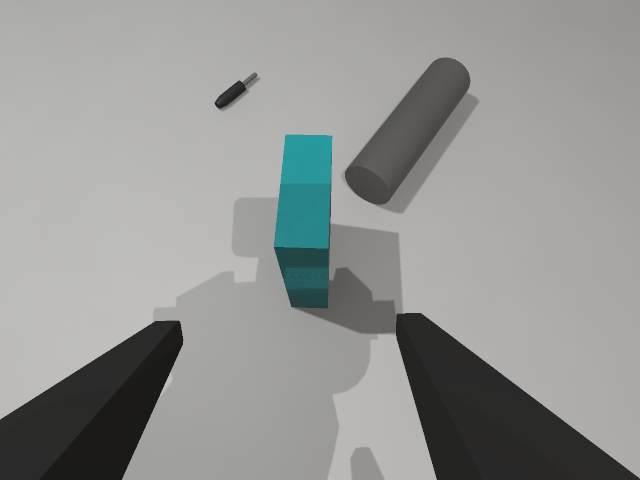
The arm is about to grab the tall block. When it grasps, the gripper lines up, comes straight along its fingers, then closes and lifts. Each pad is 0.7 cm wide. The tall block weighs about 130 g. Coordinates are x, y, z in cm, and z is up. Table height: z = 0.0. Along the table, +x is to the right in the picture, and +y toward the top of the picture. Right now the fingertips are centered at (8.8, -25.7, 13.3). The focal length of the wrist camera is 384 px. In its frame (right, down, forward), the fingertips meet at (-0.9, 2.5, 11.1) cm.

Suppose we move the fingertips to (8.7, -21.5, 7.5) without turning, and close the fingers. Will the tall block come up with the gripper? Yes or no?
No
